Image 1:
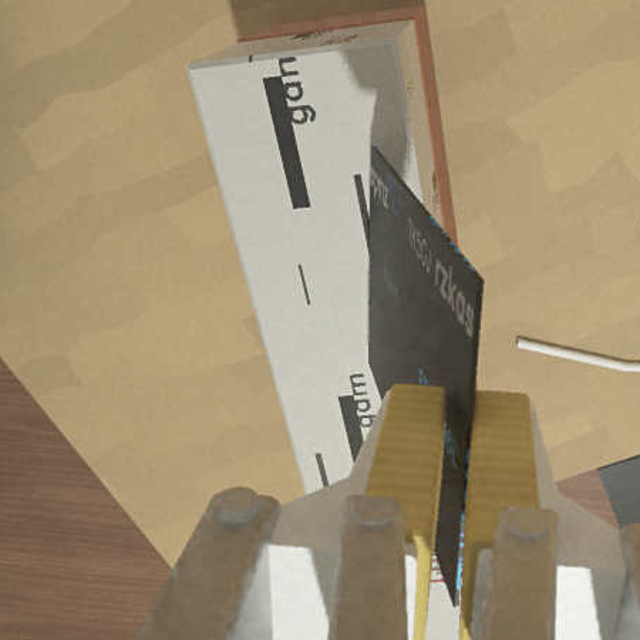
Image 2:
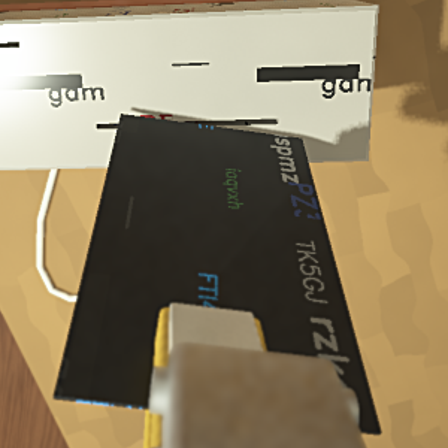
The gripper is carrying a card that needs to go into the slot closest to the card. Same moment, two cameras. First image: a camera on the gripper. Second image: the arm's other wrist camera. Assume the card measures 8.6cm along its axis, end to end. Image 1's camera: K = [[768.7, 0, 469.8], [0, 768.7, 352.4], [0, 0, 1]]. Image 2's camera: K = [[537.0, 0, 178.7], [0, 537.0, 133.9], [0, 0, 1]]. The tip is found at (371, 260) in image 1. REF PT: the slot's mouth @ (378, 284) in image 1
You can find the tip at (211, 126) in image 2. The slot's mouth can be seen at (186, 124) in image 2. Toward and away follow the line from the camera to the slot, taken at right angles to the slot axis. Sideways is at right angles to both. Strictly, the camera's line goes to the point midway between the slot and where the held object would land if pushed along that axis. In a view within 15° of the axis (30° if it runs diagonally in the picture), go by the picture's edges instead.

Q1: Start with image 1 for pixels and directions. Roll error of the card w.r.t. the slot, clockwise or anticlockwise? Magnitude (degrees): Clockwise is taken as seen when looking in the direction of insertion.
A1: clockwise, 11°
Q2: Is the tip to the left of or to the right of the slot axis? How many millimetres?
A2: left, 3.4 mm
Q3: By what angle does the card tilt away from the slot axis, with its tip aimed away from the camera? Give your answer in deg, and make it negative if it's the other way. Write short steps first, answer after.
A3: Tip at (371, 260)
50 mm back along its center line: (414, 351)
If it were straight, that would be at (334, 363)
The difference has a component of 30.2 px nearer to the camera
At about 4.84 px/mm, that's 30.2 / 4.84 = 6.2 mm
Its tail end leans asin(6.2 / 50) = 7° that way, so its tip points further from the camera
Final answer: 7
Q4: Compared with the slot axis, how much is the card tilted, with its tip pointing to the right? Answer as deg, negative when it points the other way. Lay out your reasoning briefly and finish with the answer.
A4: Tip at (371, 260)
50 mm back along its center line: (414, 351)
If it were straight, that would be at (334, 363)
The difference has a component of 72.1 px to the right
At about 5.59 px/mm, that's 72.1 / 5.59 = 12.9 mm
Its tail end leans asin(12.9 / 50) = 15° that way, so its tip points to the left
Final answer: -15
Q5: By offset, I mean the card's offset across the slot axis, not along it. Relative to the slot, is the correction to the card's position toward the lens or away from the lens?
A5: Away from the lens
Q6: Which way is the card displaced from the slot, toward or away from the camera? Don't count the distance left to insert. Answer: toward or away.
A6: toward
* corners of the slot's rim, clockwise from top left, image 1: (353, 177), (361, 176), (399, 378), (393, 379)
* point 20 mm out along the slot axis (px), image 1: (367, 320)
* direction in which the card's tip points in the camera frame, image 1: [-0.27, -0.43, 0.86]
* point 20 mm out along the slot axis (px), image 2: (184, 145)
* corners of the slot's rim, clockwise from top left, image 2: (98, 123), (276, 118), (276, 124), (98, 129)
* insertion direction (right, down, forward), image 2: [0.04, -0.30, 0.95]
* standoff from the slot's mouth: 3.4 mm
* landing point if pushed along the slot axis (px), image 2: (211, 123)
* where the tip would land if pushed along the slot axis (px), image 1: (373, 255)
